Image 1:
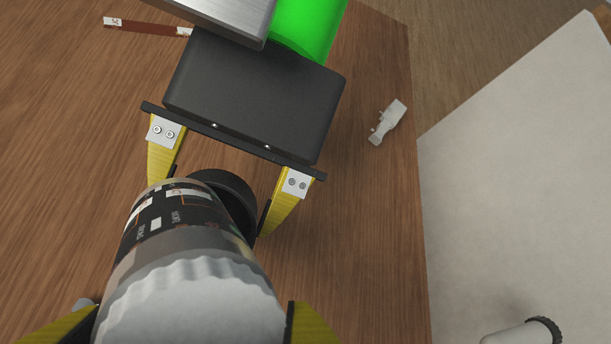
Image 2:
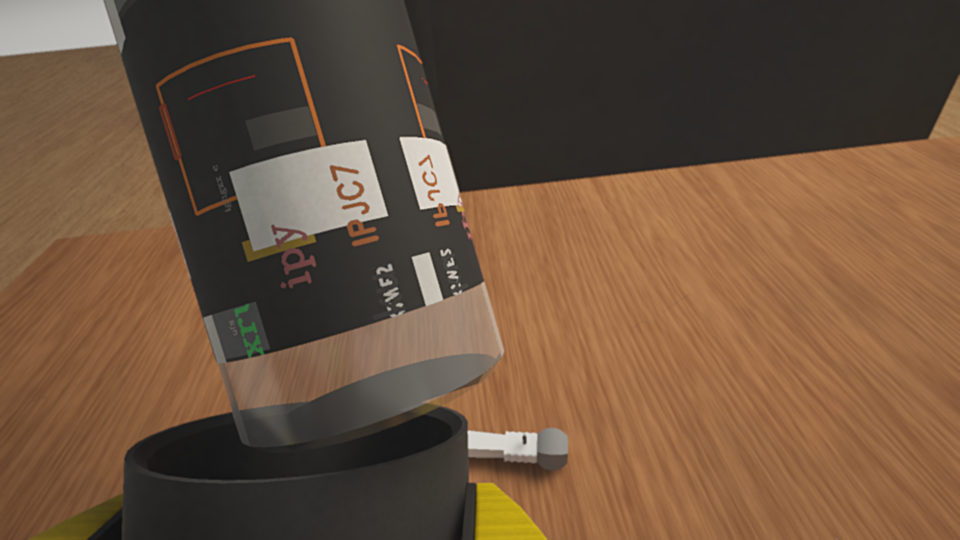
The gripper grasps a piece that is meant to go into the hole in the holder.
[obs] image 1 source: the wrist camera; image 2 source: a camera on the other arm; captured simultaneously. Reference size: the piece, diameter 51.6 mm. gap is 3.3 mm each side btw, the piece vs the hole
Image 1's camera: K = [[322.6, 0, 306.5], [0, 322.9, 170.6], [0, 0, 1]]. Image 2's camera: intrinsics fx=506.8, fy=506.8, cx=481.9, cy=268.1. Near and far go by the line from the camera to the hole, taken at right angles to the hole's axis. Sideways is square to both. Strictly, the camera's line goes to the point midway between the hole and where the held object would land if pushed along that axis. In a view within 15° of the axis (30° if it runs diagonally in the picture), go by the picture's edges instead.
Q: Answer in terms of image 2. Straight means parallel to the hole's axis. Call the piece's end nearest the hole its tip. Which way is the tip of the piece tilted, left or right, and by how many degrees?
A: Right, 15.9 degrees
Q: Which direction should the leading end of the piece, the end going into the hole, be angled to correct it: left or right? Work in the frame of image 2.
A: left
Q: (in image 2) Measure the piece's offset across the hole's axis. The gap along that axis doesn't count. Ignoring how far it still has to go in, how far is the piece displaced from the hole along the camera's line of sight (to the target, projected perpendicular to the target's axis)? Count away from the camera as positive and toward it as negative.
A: -9 mm
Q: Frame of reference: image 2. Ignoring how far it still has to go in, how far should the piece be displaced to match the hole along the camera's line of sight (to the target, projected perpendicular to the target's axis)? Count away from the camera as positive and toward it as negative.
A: +9 mm
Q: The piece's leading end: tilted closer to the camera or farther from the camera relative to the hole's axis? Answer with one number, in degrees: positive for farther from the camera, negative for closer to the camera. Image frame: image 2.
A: 2.1
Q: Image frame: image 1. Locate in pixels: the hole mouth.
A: [204, 231]
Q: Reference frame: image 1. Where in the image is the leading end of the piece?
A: [178, 219]
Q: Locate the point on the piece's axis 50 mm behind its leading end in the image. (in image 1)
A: [183, 254]
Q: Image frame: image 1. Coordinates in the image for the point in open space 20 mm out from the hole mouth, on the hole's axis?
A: [197, 244]
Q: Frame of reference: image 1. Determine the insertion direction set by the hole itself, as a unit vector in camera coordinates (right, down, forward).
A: [-0.13, -0.19, 0.97]
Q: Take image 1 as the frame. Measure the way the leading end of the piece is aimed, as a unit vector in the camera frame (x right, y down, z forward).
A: [-0.40, -0.18, 0.90]
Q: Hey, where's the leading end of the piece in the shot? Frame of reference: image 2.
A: [382, 394]
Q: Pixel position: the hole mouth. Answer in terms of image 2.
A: [313, 428]
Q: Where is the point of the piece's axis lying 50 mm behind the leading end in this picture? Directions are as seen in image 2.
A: [309, 150]
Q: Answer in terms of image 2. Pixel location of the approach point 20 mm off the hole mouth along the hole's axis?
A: [313, 331]
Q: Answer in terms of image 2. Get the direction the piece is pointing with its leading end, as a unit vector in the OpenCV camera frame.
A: [0.28, 0.96, 0.04]
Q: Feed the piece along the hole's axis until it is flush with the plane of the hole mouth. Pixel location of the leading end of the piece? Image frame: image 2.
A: [382, 433]
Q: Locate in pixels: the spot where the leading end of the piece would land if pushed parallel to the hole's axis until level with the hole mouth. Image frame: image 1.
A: [182, 215]
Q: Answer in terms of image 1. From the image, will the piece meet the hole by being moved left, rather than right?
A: No
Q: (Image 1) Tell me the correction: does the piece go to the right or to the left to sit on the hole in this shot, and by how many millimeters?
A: To the right, 16 millimeters
